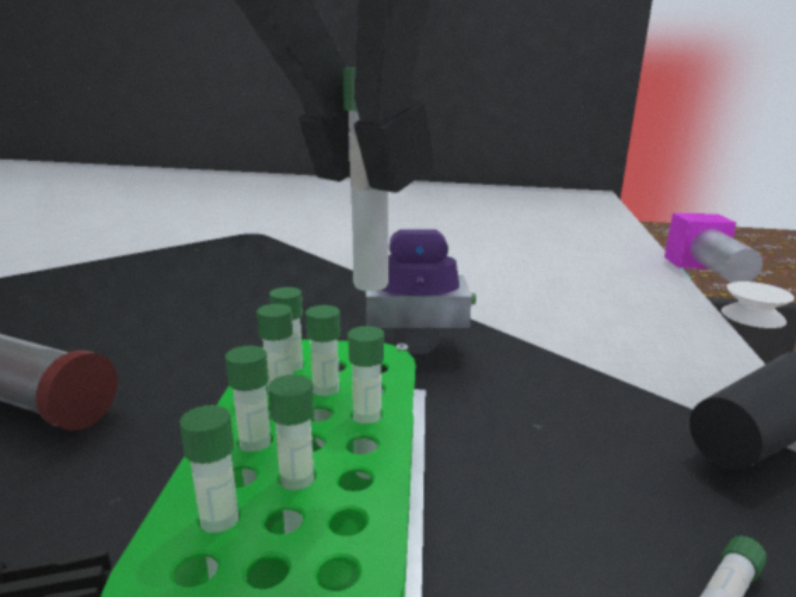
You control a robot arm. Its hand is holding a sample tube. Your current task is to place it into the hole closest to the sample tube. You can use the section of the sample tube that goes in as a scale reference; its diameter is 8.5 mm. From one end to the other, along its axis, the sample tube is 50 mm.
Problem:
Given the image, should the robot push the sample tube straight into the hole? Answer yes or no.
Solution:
No. Move the sample tube 3 mm left and 4 mm to the far side. Then slide it straight in.
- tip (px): (370,285)
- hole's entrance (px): (361,443)
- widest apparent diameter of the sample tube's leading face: 31 px
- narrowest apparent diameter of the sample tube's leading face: 11 px
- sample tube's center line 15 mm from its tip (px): (370,226)
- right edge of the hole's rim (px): (377,442)
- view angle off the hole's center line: 54°
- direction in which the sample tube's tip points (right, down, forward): [-0.02, 0.92, 0.39]
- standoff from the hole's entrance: 50 mm
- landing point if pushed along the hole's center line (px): (372,451)
